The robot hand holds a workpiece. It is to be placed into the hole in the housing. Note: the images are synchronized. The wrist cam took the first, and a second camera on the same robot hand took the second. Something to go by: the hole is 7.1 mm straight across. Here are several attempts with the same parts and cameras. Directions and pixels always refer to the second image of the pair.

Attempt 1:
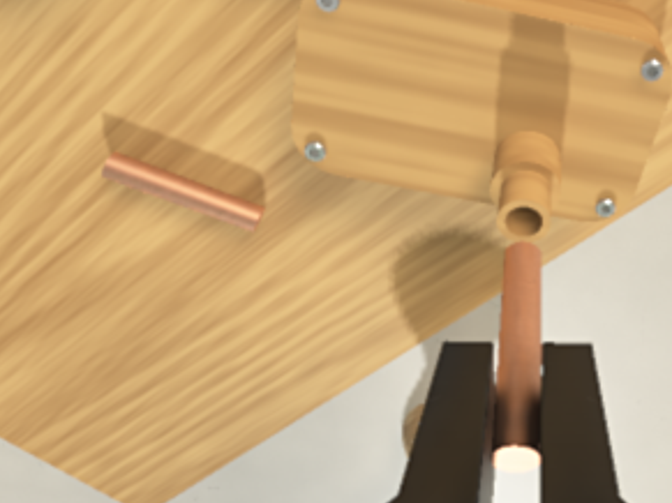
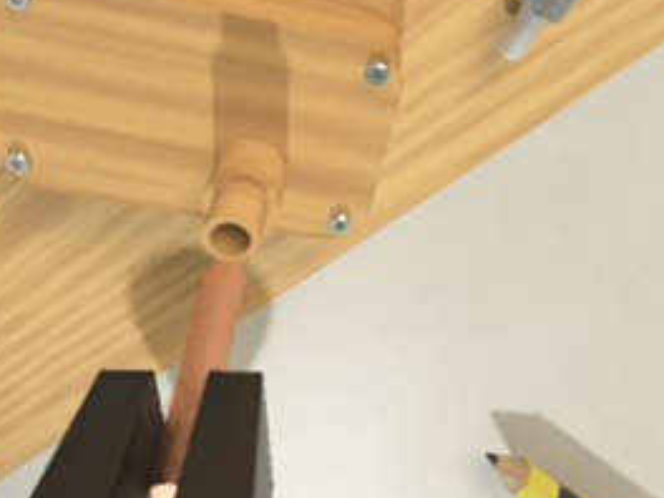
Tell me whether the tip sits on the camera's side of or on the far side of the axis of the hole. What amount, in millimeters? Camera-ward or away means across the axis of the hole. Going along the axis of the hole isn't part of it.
far side, 2.2 mm
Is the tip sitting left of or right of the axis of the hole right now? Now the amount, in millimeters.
right, 0.8 mm
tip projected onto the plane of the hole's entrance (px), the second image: x=232, y=250
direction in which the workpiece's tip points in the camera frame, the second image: [0.00, -0.59, 0.81]

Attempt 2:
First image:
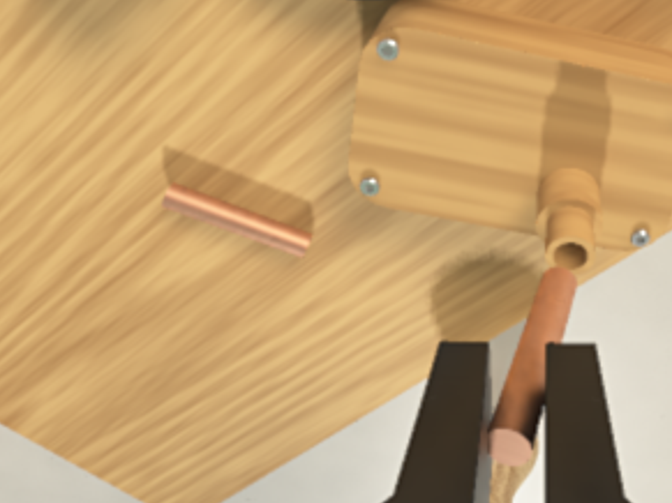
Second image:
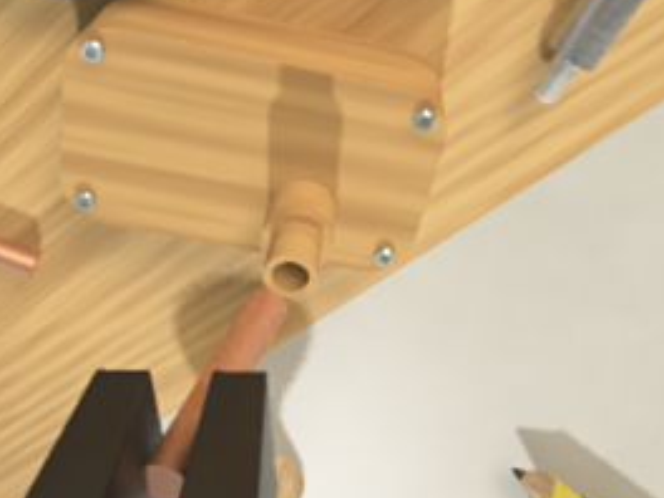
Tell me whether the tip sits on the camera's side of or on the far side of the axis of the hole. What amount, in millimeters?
camera's side, 2.8 mm
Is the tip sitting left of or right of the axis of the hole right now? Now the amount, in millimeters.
left, 3.0 mm
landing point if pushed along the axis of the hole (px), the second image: x=276, y=262
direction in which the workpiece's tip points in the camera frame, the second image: [0.20, -0.38, 0.90]

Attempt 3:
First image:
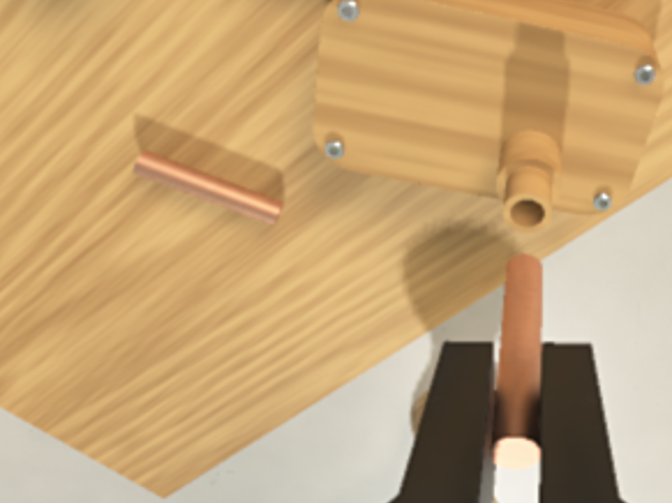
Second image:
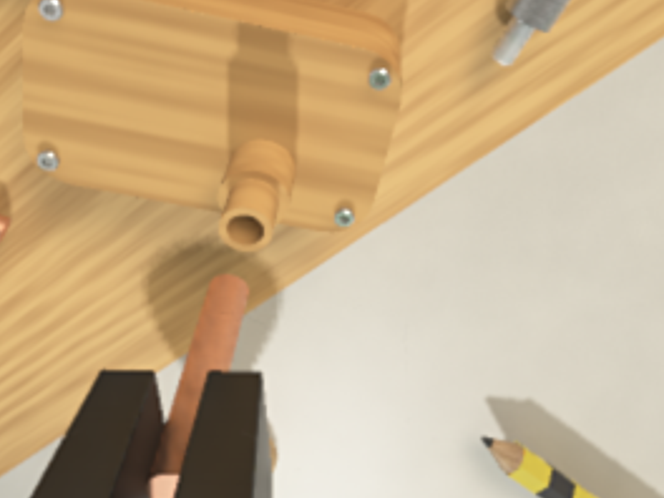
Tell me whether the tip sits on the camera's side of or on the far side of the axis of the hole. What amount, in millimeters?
0.0 mm
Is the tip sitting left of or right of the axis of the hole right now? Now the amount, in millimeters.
0.0 mm
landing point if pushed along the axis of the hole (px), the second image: x=245, y=230
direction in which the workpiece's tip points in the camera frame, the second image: [0.00, -0.48, 0.88]

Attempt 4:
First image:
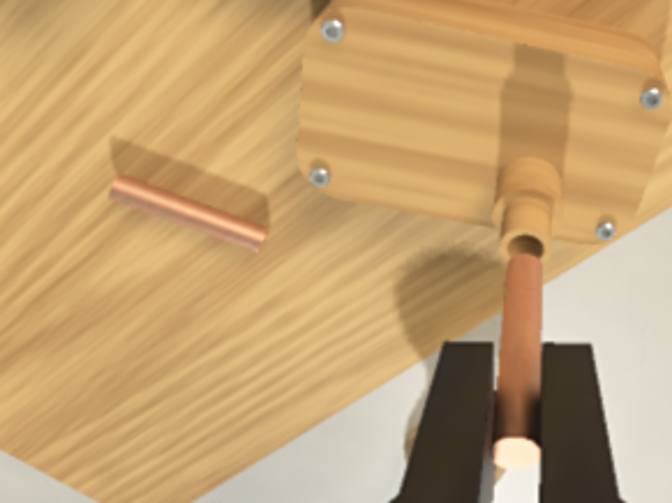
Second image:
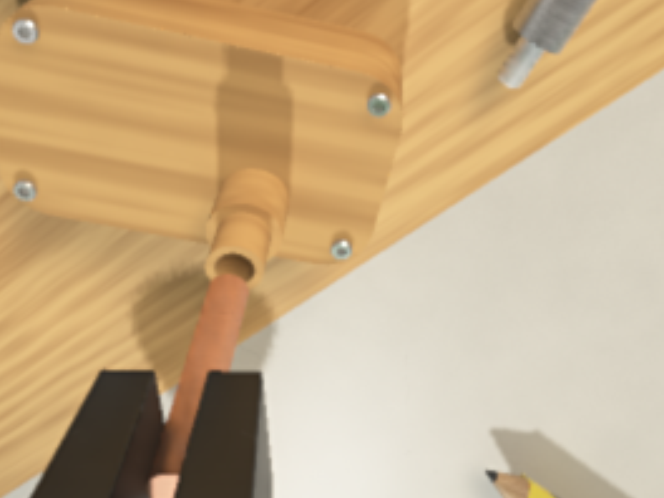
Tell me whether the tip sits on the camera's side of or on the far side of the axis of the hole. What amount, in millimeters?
0.0 mm
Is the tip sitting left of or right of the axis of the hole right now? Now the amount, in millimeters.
0.0 mm
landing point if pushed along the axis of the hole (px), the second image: x=234, y=269
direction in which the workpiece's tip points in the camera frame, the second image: [0.00, -0.48, 0.88]

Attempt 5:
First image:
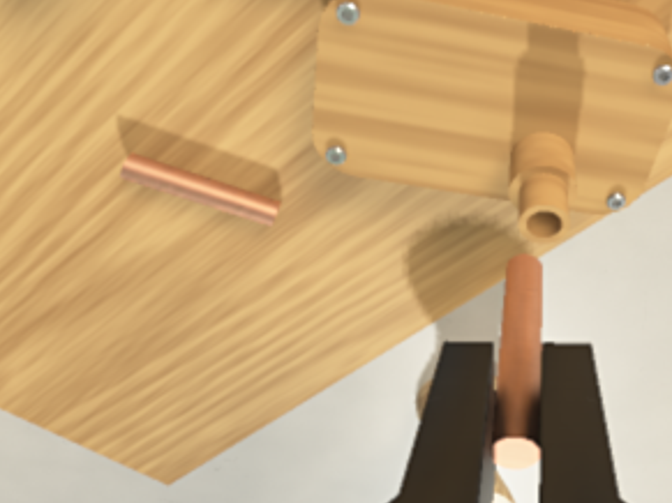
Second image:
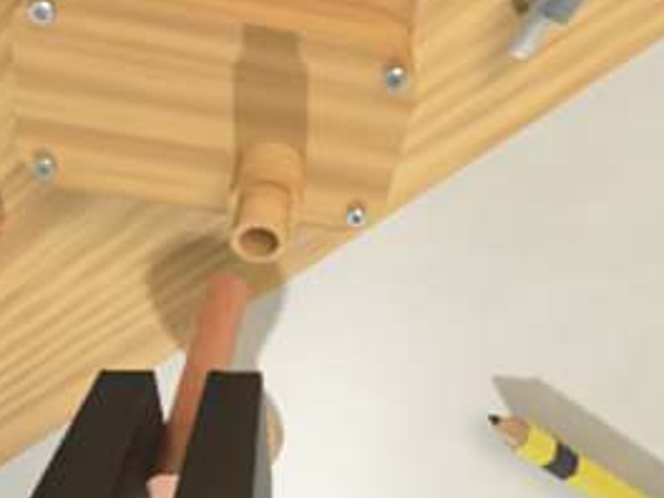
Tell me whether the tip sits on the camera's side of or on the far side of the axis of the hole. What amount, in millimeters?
far side, 1.5 mm
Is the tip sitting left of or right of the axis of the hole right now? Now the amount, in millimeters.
left, 3.6 mm
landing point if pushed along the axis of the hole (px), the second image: x=237, y=245
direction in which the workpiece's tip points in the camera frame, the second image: [0.00, -0.48, 0.88]
